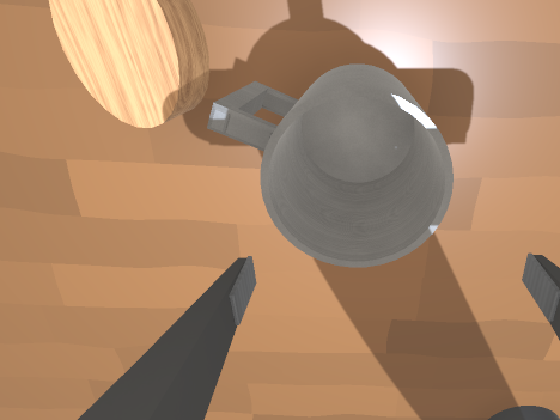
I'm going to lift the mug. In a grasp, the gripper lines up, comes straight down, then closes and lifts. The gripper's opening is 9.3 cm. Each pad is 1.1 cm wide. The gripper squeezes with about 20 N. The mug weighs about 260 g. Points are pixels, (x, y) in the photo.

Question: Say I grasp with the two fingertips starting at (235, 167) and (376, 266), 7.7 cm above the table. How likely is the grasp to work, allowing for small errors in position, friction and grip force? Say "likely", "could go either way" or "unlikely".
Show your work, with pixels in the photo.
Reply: Way in: clear.
The fingers overlap it by 2.8 cm from their tips.
They meet a corner or a slope.
That's too steep for friction to hold.
Answer: unlikely
